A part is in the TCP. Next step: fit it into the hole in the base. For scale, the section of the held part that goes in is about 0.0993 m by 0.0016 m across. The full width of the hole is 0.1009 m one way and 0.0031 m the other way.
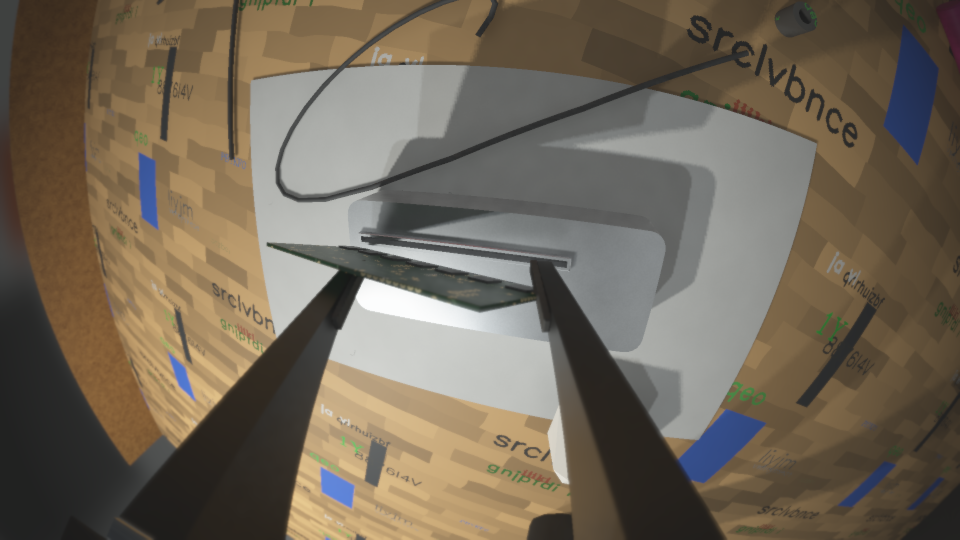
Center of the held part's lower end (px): [443, 268]
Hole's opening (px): [455, 250]
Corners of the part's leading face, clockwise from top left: [368, 248], [550, 290], [549, 294], [368, 252]
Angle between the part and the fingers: 43°
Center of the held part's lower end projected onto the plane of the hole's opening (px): [455, 255]

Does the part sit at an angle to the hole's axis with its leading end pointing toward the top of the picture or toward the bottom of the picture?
Down

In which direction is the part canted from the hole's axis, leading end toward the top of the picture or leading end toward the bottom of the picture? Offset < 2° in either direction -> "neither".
Down

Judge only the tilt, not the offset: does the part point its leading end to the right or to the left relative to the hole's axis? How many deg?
16° right

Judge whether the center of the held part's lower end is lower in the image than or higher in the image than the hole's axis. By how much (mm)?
2.3 mm lower

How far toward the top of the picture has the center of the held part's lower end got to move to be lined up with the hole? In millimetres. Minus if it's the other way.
+2.3
